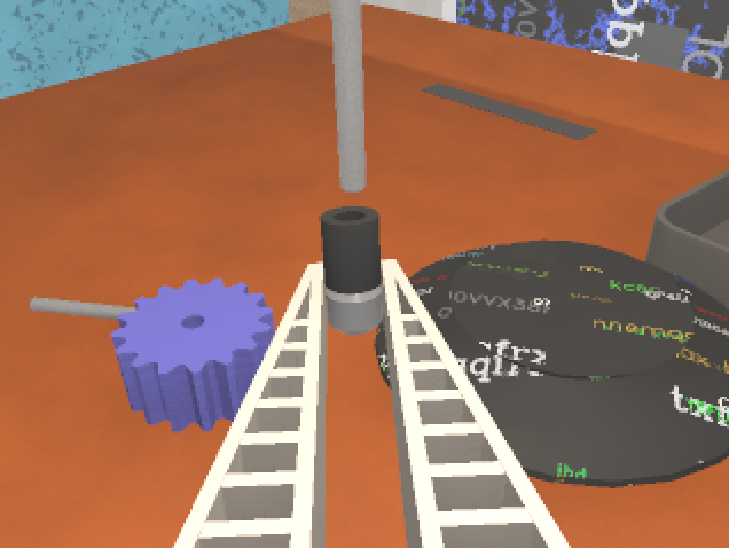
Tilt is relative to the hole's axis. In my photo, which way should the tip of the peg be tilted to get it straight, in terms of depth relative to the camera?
Toward the camera
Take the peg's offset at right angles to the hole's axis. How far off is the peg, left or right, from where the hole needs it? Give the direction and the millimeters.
1.0 mm right
